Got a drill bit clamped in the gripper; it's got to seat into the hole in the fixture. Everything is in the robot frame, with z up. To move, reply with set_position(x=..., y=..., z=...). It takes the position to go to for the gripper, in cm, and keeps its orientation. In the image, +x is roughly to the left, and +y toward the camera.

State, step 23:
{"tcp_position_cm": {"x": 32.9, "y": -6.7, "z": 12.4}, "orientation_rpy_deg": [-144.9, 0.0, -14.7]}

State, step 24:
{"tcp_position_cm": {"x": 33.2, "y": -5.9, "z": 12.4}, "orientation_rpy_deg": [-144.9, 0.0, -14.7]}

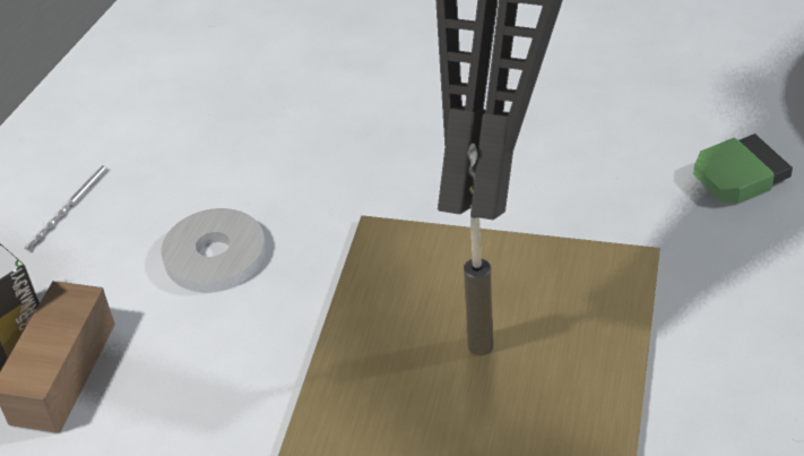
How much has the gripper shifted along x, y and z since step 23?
{"x": 0.3, "y": 0.8, "z": 0.0}

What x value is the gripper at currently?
33.2

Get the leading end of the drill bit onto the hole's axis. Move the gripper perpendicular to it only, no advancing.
set_position(x=33.2, y=-5.9, z=12.4)
